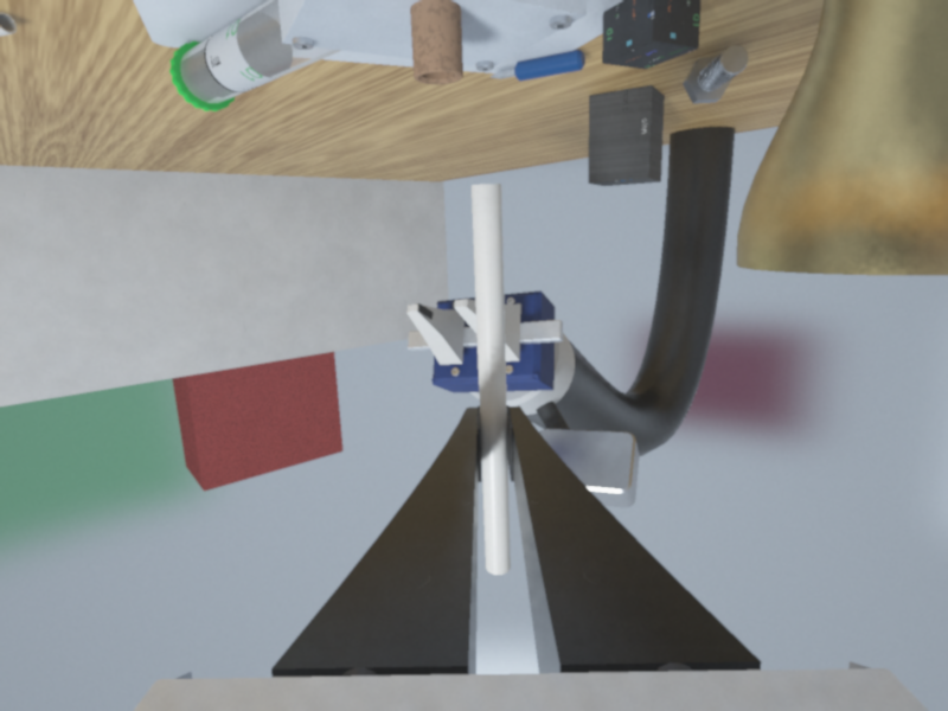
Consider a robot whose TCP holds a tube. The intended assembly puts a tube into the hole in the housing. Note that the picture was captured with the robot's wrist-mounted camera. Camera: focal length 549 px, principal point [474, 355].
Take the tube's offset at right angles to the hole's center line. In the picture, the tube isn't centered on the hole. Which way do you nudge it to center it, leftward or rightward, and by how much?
Leftward, 13.0 mm

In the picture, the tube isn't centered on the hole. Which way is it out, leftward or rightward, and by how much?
Rightward, 13.0 mm

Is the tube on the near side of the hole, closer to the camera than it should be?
Yes

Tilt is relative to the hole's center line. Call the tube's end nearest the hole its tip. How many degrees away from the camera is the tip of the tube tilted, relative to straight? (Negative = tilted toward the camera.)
-3.1°
